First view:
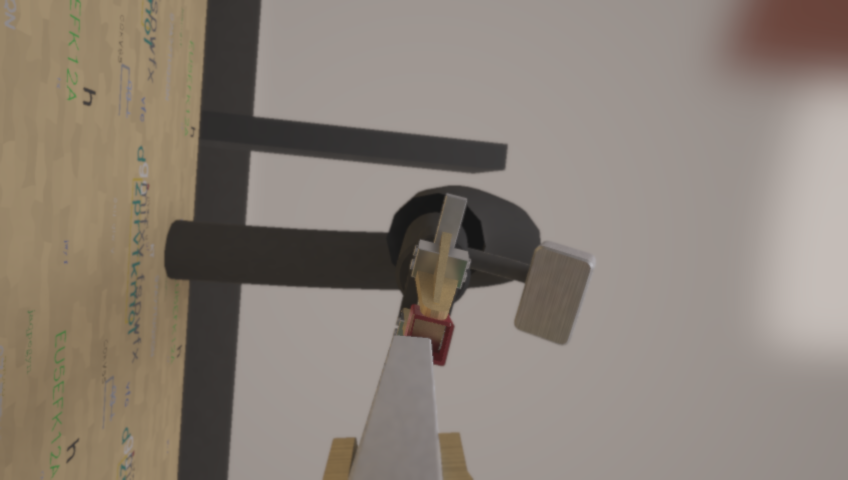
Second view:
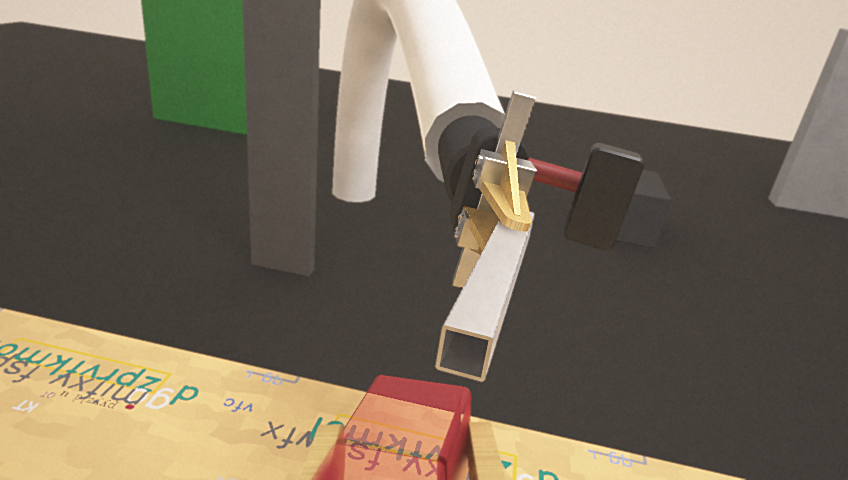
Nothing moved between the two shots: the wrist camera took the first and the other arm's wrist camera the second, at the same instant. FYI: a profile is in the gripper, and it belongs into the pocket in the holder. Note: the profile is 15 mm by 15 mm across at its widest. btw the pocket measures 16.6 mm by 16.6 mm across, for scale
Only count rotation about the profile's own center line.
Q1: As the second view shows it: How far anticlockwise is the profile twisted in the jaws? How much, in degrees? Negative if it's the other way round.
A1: 7
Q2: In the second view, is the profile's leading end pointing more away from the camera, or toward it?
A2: Toward
